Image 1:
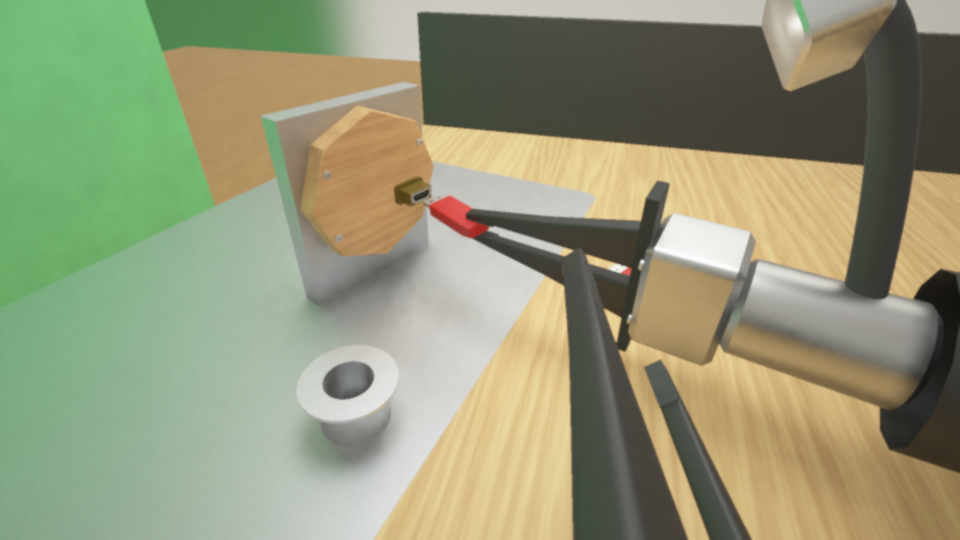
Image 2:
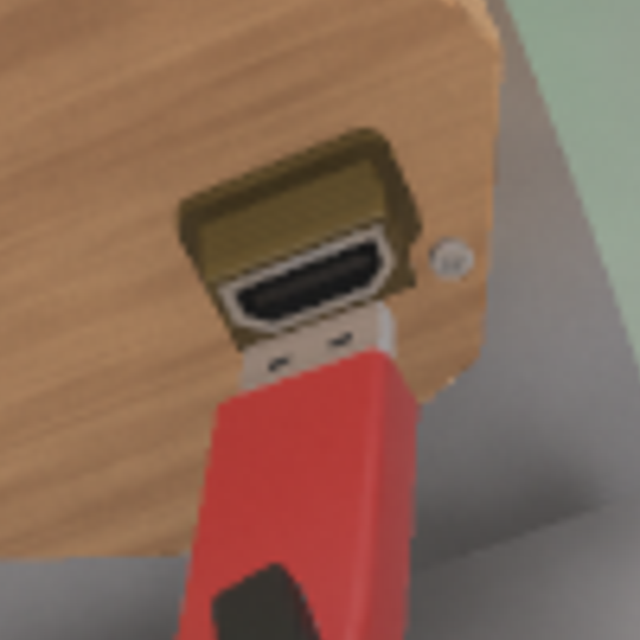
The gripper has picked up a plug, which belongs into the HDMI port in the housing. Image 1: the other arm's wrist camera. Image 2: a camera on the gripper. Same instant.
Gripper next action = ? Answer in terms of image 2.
Tilt the plug's back end 10° right and 2° toward the camera, pivoting on its leading end. Twist it 6° clockwise, as seen from its back end. Then guide it straight in.
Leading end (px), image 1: [432, 199]
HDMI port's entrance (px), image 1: [421, 195]
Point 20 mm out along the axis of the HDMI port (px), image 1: [444, 205]
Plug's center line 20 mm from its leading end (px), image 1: [451, 211]
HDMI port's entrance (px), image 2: [311, 285]
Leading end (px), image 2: [323, 340]
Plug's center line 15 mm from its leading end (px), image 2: [312, 450]
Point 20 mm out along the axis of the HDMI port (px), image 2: [335, 411]
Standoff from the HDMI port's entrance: 9.3 mm
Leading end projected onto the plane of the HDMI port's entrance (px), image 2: [312, 284]
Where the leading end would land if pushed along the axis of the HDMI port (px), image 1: [421, 195]
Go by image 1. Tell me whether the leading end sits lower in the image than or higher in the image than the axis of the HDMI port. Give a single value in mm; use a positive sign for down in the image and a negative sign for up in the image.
-0.1
